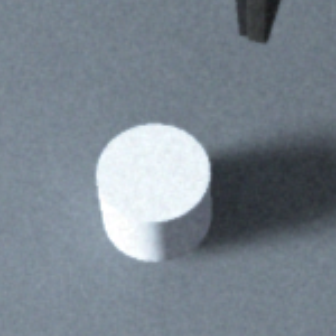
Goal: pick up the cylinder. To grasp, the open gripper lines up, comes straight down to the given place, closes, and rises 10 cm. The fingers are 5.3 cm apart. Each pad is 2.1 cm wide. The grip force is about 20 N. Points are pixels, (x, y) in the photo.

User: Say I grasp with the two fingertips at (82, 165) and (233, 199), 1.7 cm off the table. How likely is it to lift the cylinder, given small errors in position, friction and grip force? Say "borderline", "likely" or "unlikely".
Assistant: likely
